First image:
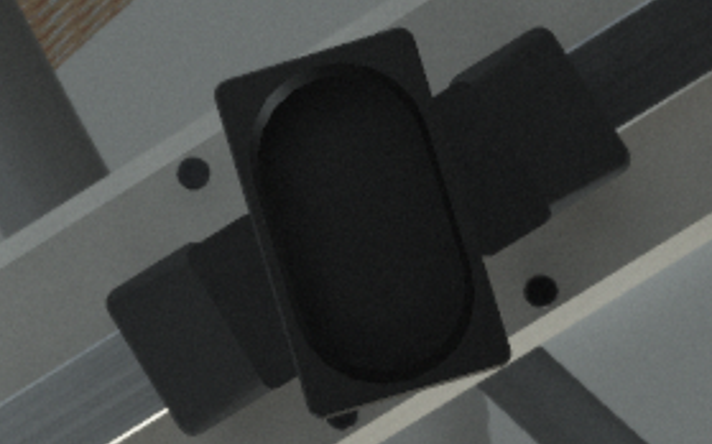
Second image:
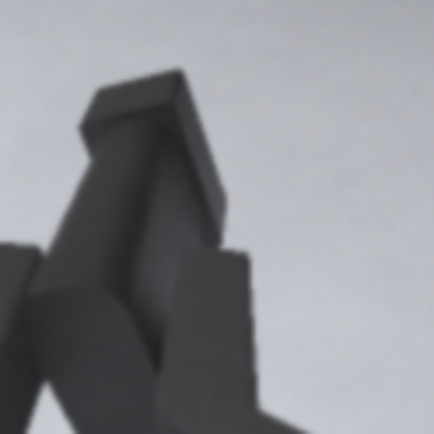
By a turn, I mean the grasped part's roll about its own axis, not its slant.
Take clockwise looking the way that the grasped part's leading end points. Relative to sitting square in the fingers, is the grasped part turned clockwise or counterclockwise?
counterclockwise
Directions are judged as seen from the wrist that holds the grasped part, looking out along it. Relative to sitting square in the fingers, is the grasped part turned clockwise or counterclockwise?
counterclockwise
